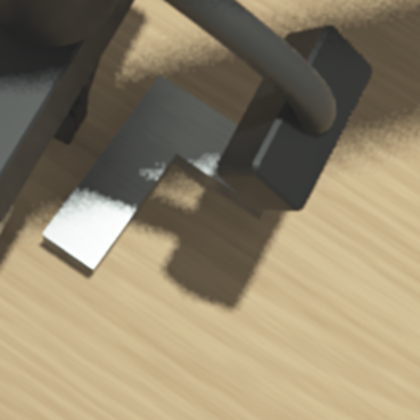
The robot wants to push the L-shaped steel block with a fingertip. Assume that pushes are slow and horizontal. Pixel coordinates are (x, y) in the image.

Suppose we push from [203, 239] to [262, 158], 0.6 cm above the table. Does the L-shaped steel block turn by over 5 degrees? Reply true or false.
true
